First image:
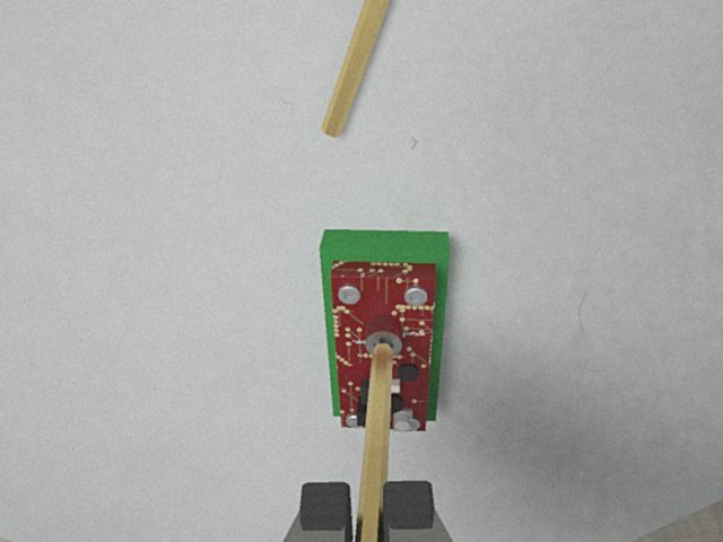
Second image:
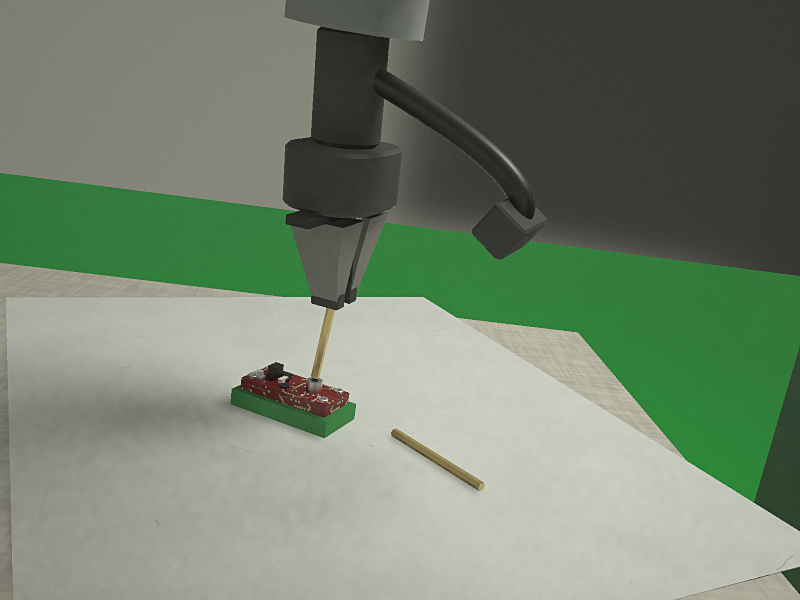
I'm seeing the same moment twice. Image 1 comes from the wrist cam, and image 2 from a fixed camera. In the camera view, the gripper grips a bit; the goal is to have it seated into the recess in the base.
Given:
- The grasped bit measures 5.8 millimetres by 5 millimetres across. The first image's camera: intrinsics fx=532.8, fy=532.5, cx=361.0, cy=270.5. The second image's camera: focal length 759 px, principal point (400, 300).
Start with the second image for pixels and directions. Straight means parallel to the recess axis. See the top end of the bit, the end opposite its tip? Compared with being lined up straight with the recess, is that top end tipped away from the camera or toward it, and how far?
Toward the camera, 4 degrees.
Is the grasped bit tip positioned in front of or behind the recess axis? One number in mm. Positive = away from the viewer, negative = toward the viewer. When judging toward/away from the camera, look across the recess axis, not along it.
0.1
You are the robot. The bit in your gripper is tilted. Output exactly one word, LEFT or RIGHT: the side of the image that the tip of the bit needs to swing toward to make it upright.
RIGHT
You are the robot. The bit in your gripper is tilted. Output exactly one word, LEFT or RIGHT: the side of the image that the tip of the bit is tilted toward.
LEFT
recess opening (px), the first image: (383, 345)
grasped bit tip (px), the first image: (382, 350)
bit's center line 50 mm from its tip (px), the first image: (372, 495)
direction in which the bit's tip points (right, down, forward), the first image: [0.08, -0.47, 0.88]
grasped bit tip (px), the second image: (315, 377)
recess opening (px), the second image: (314, 380)
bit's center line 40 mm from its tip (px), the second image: (327, 321)
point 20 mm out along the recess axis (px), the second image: (318, 351)
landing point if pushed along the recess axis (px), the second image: (314, 380)
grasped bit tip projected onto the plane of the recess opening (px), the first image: (383, 345)
